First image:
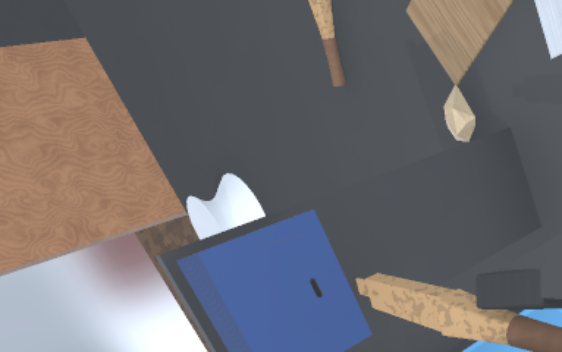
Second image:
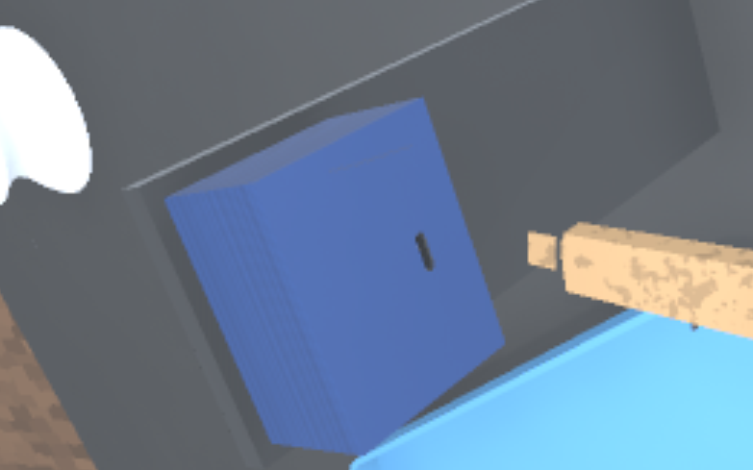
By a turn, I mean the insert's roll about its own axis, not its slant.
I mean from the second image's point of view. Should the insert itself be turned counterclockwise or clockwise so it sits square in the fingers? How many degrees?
clockwise, 27°

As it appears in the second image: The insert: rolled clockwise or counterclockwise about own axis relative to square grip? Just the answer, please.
counterclockwise

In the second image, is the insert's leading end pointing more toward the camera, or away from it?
away

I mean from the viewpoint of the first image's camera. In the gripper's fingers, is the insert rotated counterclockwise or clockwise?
counterclockwise
